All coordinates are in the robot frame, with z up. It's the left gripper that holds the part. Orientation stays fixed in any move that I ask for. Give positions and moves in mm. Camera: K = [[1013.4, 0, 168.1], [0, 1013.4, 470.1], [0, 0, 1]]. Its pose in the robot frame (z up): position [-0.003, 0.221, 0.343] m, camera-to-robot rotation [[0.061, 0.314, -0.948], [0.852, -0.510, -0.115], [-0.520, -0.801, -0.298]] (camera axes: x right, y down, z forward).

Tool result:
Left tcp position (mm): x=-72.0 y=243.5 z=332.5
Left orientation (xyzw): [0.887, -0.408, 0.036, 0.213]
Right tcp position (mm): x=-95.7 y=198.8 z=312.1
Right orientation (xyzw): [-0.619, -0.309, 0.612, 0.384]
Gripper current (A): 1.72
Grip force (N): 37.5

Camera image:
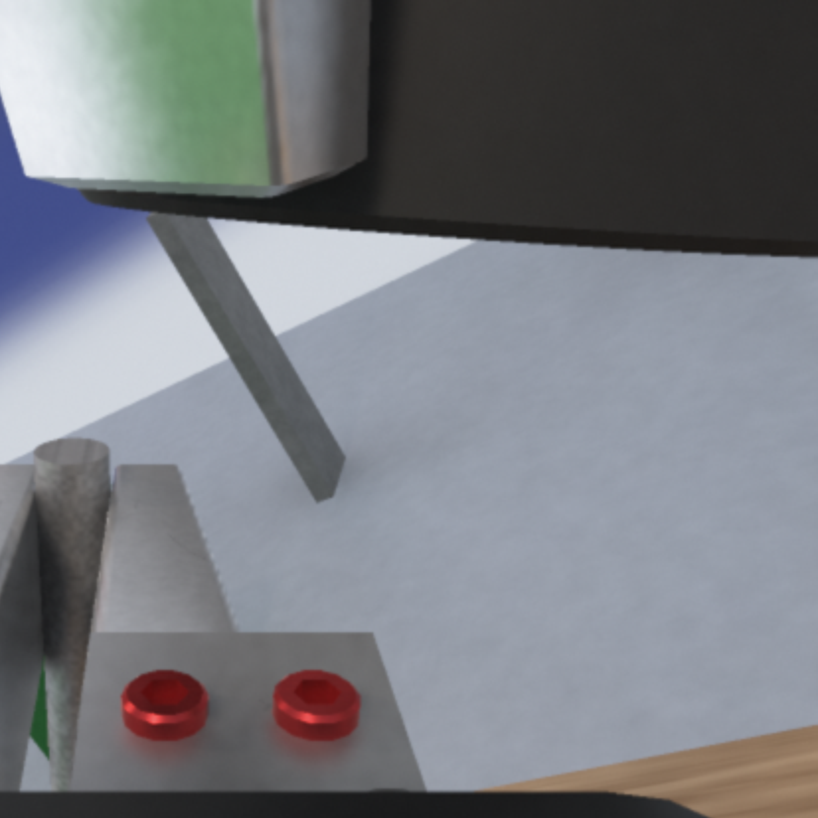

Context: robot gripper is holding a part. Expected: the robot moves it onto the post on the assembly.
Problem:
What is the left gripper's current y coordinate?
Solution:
243.5 mm

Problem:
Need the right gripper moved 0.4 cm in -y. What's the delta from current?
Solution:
x=0.0 y=-4.0 z=0.0

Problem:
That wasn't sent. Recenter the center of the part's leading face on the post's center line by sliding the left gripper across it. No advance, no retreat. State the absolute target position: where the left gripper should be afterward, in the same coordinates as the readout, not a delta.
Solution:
x=-85.7 y=220.6 z=347.2
